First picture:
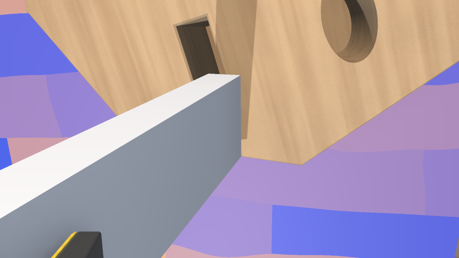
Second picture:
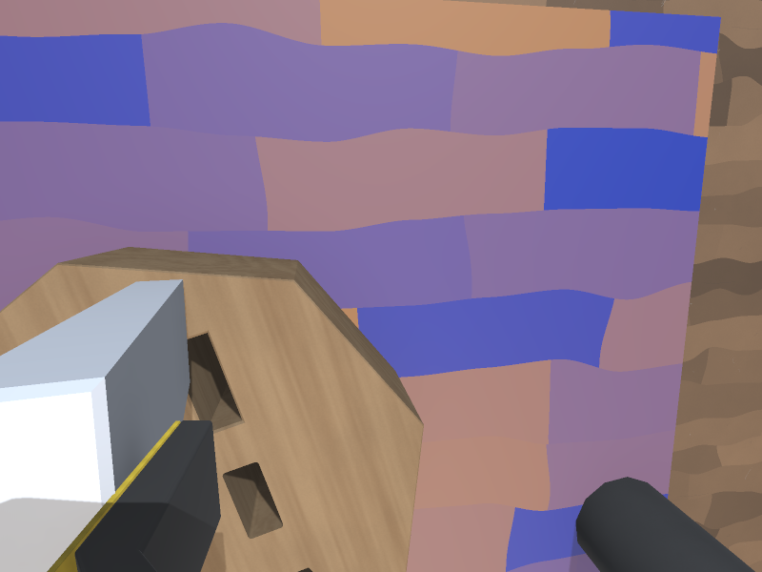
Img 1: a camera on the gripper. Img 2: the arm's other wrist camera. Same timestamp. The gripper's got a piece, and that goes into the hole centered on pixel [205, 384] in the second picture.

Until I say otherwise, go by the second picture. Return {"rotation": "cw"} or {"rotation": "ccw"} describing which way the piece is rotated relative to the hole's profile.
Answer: {"rotation": "cw"}

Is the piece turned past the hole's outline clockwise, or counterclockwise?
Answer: clockwise

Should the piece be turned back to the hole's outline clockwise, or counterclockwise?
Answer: counterclockwise

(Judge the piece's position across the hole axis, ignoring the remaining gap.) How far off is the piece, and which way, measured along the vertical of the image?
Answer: 25.0 mm toward the top

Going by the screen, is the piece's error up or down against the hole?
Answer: The error is up on the screen.

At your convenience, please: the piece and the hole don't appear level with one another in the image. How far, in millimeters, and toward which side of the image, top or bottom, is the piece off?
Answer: Toward the top, 25.0 mm

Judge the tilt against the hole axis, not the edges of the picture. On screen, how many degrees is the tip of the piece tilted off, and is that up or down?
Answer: 4°, down

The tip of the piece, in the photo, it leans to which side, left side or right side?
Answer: left

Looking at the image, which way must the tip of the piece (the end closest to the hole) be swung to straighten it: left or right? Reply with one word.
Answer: right

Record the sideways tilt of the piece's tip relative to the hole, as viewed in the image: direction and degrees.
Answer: Left, 11°

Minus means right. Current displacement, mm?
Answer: 12.5 mm
